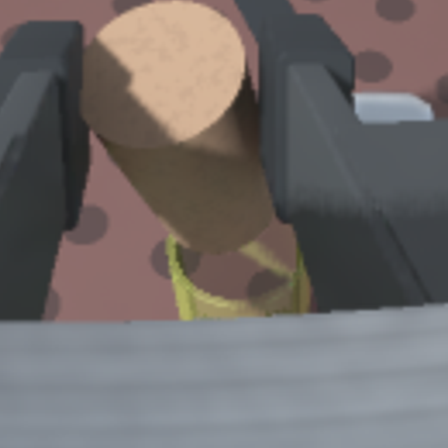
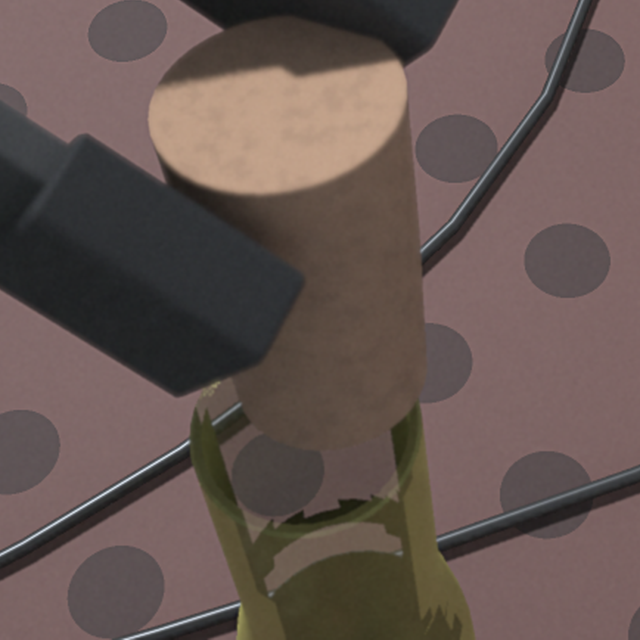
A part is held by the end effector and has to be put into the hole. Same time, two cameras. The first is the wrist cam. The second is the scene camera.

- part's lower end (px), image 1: (219, 199)
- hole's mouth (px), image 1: (239, 242)
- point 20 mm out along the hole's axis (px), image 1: (233, 175)
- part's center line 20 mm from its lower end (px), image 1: (190, 140)
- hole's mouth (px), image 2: (305, 426)
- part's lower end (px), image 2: (332, 372)
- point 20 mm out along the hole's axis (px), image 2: (284, 335)
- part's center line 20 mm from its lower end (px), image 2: (305, 240)
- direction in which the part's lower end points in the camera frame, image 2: [0.06, 0.74, 0.67]
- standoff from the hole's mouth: 9.7 mm
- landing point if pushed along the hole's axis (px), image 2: (340, 414)
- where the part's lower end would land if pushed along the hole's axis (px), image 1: (222, 230)

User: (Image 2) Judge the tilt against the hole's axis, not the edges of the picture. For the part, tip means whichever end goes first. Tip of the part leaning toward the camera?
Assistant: Yes

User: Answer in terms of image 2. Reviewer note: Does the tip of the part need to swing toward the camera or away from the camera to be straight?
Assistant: The tip needs to swing 11.4° away from the camera.

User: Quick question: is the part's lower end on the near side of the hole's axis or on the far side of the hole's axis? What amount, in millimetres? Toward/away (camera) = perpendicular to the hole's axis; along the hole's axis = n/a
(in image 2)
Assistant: 0.4 mm to the far side

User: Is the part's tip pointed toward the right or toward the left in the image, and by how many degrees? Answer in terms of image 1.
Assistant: Toward the right, 9.1°

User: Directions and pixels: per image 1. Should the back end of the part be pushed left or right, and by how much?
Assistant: Right, 9.1°
